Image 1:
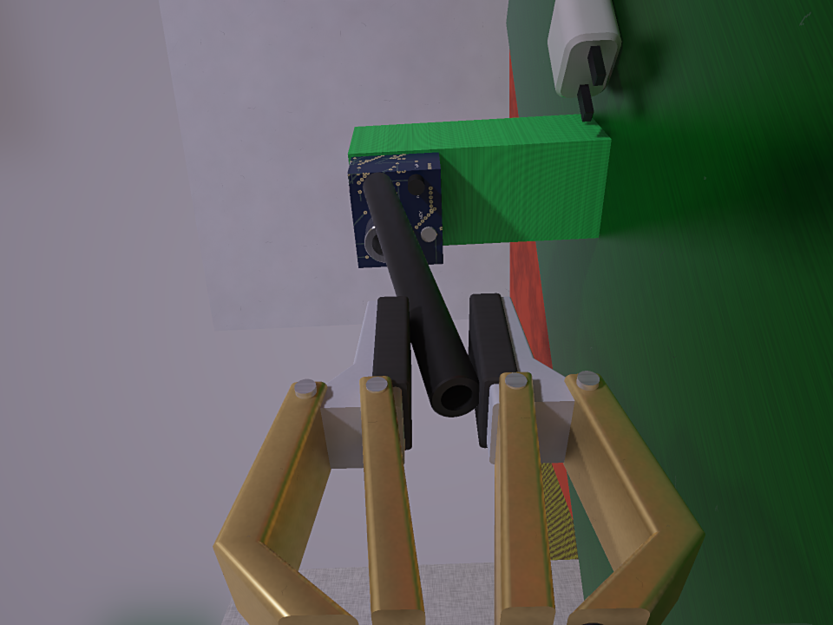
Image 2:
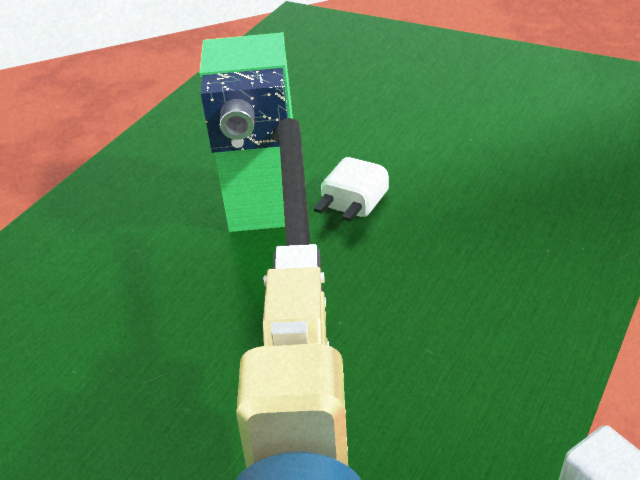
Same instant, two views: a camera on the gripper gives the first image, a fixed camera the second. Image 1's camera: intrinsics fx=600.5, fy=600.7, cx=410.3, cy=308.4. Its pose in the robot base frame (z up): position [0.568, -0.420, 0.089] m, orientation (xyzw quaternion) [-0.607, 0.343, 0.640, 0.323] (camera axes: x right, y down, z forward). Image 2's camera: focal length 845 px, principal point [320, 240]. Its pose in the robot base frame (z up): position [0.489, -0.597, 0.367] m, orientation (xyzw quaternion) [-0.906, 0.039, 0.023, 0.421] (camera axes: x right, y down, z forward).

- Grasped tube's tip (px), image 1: [377, 186]
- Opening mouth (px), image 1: [386, 243]
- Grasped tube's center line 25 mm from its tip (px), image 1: [386, 210]
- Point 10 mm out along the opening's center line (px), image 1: [385, 254]
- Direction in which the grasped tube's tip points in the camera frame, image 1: [-0.18, -0.53, 0.83]
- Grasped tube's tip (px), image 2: [289, 126]
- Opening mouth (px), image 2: [236, 125]
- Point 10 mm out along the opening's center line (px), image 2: [236, 135]
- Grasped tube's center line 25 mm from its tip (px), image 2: [291, 157]
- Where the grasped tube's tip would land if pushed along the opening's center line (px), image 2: [288, 119]
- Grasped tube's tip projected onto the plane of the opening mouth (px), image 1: [378, 180]
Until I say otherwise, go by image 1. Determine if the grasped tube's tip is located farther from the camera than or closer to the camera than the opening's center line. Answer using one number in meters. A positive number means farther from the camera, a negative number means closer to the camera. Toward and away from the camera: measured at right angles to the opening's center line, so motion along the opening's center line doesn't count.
-0.0297
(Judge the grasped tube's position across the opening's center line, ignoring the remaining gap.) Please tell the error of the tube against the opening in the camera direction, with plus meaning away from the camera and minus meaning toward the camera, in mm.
-29.7 mm
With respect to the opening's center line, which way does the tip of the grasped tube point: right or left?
Left
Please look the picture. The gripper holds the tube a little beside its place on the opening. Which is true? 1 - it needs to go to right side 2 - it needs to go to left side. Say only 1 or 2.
1
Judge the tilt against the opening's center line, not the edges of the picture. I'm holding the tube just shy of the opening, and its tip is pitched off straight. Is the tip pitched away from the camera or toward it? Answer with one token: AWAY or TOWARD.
AWAY
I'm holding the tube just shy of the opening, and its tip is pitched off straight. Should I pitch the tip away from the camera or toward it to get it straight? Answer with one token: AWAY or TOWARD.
TOWARD
